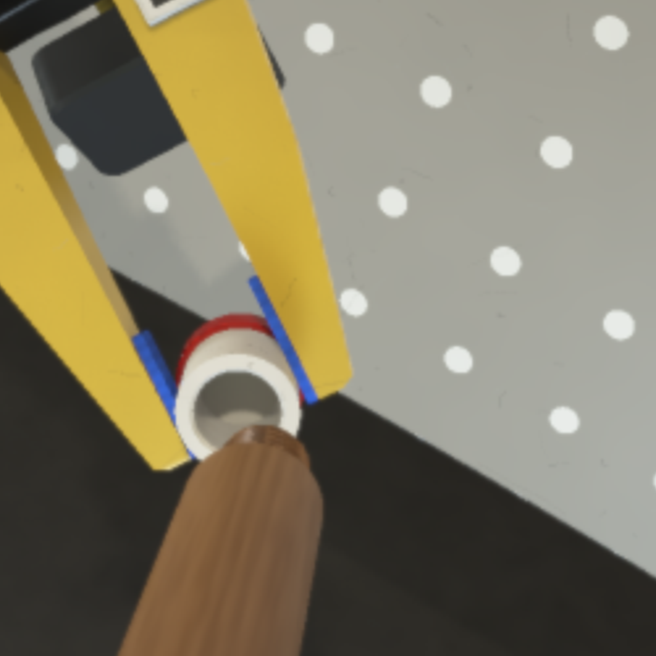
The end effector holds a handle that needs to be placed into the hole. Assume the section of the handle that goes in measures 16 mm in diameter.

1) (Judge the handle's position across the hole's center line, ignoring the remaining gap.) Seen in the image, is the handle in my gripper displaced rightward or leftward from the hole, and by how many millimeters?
Rightward, 5.5 mm
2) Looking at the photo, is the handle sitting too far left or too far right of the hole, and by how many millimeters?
Too far right, 5.5 mm
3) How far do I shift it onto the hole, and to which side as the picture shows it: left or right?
5.5 mm to the left
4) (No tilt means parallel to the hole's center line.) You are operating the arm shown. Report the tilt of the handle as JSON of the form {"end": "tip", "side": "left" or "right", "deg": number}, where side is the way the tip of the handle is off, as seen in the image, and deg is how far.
{"end": "tip", "side": "right", "deg": 5}
